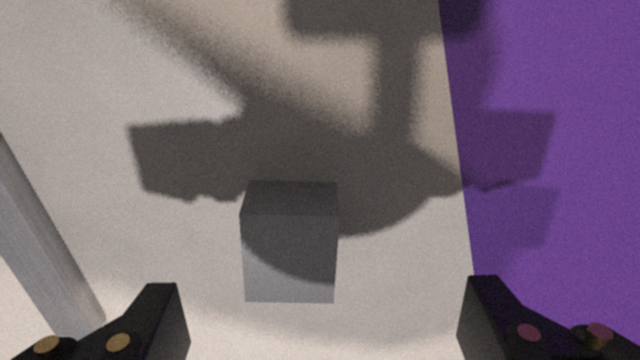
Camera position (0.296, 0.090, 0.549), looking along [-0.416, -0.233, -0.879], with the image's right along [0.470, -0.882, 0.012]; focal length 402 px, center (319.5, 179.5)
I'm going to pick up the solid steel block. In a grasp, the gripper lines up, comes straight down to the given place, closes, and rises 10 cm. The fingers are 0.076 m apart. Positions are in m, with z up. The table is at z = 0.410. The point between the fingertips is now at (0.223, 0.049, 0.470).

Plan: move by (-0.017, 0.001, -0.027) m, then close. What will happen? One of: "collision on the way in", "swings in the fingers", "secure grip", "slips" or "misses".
misses

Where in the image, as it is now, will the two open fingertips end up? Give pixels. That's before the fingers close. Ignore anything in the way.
(187, 284) and (403, 279)
